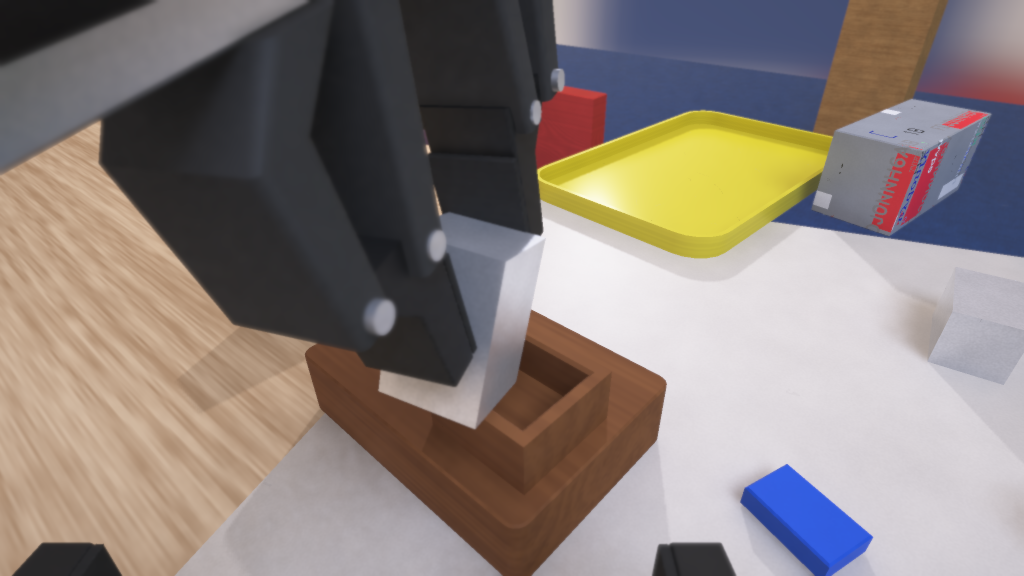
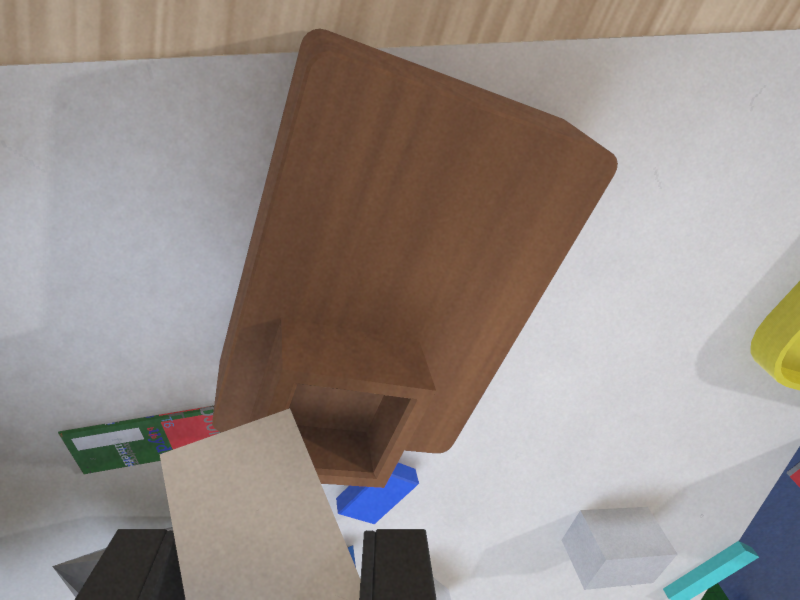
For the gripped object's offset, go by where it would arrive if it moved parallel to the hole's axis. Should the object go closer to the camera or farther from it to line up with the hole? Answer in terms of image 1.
Farther
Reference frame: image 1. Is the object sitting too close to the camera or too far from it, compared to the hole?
Too close
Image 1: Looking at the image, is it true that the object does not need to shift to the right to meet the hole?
No
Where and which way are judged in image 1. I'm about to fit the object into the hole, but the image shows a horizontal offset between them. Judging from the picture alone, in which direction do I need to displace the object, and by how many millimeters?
Right, 16.6 mm.
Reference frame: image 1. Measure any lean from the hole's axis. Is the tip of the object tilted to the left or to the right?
The tip is tilted to the left.
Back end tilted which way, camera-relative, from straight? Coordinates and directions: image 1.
Away from the camera.
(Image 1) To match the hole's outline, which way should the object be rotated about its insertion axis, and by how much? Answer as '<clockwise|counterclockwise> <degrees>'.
clockwise 21
